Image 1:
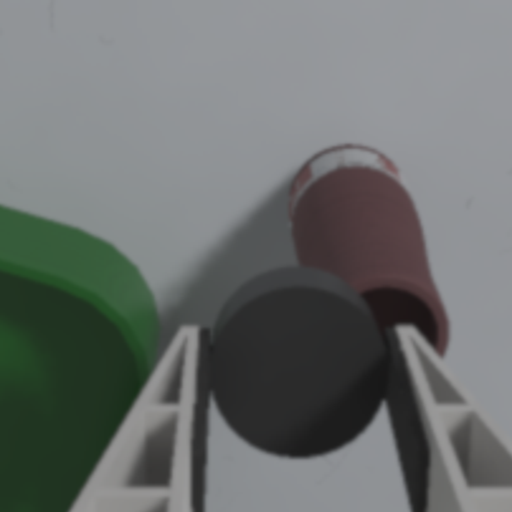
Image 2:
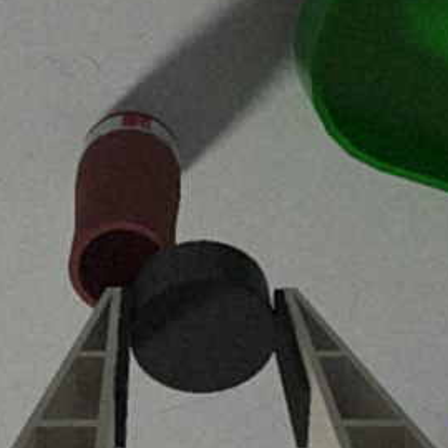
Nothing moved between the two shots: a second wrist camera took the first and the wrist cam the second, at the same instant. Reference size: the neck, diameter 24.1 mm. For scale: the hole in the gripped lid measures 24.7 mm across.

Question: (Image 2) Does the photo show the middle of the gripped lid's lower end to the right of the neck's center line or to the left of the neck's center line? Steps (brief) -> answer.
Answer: Leading end at [199, 295], neck at [122, 269]
Gap along the axis ≈ 8.3 mm
Pushed straight on, it lands at [198, 277]
Its miss has a component of 75.7 px right
Scale that way ≈ 4.54 px/mm
Offset = 75.7 / 4.54 = 16.7 mm
So: right

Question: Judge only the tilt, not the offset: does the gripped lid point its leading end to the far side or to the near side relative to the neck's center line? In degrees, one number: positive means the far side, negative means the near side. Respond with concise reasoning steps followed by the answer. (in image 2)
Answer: If it were straight, the gripped lid would be seen about 29° from end-on
It's seen about 38° from end-on
Its tail end leans 38 - 29 = 9° to the far side, so its leading end points to the near side
So: -9

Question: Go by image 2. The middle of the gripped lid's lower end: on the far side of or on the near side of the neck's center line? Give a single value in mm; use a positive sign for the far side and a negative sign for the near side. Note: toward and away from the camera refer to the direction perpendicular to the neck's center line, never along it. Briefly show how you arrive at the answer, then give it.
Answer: Image 2: leading end at [199, 295], neck at [122, 269]
Image 1: leading end at [295, 347], neck at [384, 336]
Let g be the gap along the axis, d the offset away from image 2's camera, and s the offset to the right in image 2
s ≈ 16.7 mm
In image 2 it looks 4.5 mm out along the axis: 0.45 g + 0.89 d - 0.08 s = 4.5
In image 1 it looks -1.9 mm out along the axis: 0.47 g - 0.85 d - 0.23 s = -1.9
Solving: g = 8.4 mm, d = 2.3 mm
So: 2.3

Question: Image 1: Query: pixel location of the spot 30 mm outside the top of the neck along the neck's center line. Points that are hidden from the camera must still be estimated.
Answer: [408, 423]

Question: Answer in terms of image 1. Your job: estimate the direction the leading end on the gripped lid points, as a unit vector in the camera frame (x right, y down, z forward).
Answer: [0.00, -0.15, 0.99]

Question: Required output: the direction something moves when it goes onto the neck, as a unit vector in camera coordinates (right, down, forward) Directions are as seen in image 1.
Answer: [0.00, -0.31, 0.95]

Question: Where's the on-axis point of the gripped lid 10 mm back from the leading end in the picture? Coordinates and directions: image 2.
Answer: [202, 326]

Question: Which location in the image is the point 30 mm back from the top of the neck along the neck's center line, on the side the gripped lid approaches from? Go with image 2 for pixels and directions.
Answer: [117, 341]

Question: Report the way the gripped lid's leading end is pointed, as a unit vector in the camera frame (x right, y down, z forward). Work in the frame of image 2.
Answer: [0.00, -0.49, 0.87]

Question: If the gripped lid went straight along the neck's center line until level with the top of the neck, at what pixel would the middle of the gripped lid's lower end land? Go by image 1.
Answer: [292, 326]

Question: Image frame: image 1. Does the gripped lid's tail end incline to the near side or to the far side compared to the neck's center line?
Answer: near side

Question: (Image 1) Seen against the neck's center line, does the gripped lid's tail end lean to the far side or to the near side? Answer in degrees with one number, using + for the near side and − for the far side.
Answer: 9
